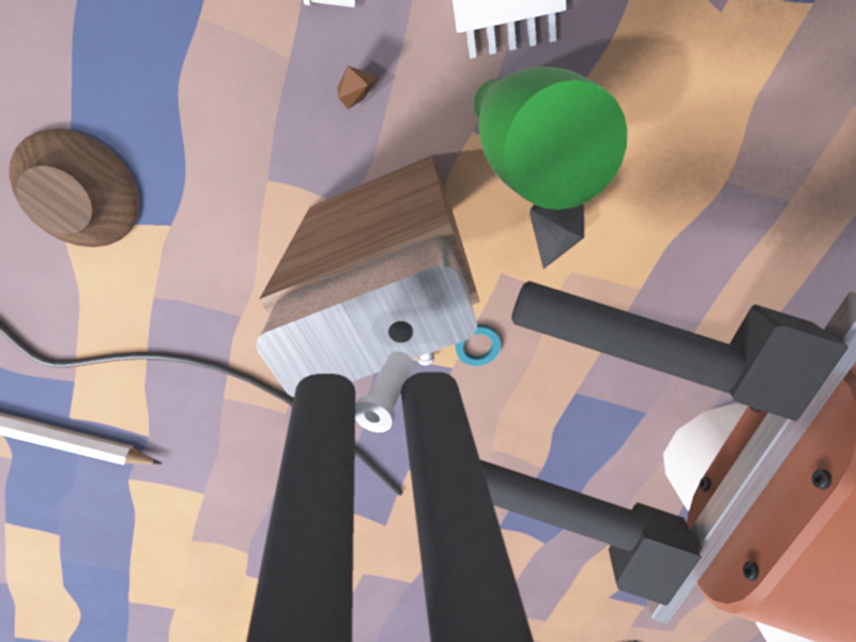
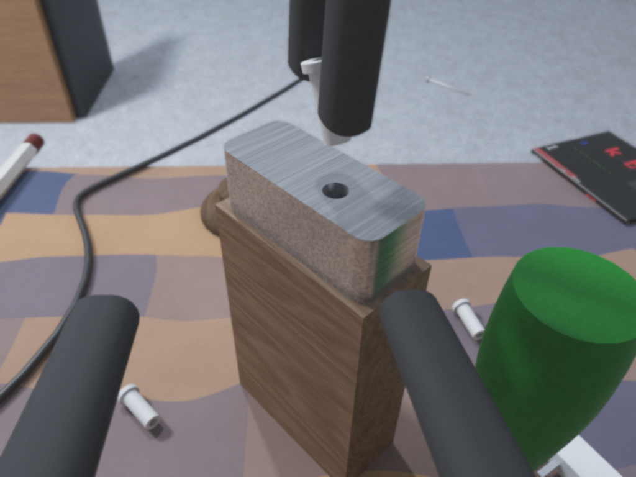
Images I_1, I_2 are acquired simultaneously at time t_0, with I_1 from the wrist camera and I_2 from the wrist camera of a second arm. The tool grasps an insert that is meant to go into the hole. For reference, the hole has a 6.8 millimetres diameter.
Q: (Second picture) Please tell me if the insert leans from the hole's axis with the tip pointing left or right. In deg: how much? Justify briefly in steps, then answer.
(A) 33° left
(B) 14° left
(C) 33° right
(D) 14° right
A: Tip at (337, 141)
10 mm back along its center line: (328, 98)
If it were straight, that would be at (339, 101)
The difference has a component of 11.0 px left
At about 4.54 px/mm, that's 11.0 / 4.54 = 2.4 mm
Its tail end leans asin(2.4 / 10) = 14° that way, so its tip points right
So: D

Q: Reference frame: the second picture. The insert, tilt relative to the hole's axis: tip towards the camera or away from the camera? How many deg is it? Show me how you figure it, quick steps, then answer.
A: If it were straight, the insert would be seen about 59° from end-on
It's seen about 75° from end-on
Its tail end leans 75 - 59 = 16° away from the camera, so its tip points towards the camera
So: Towards, 16°

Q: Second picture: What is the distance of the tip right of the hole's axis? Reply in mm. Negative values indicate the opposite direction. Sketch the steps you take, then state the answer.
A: Tip at (337, 141), hole at (335, 190)
Gap along the axis ≈ 14.0 mm
Pushed straight in, it lands at (335, 190)
Its miss has a component of 0.4 px left
Scale that way ≈ 4.04 px/mm
Offset = 0.4 / 4.04 = 0.1 mm
So: -0.1
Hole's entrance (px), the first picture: (400, 332)
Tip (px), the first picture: (400, 361)
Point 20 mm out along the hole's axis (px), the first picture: (400, 376)
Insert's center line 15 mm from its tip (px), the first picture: (378, 405)
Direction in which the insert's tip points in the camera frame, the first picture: [0.28, -0.57, 0.77]
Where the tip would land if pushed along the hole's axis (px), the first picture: (400, 332)
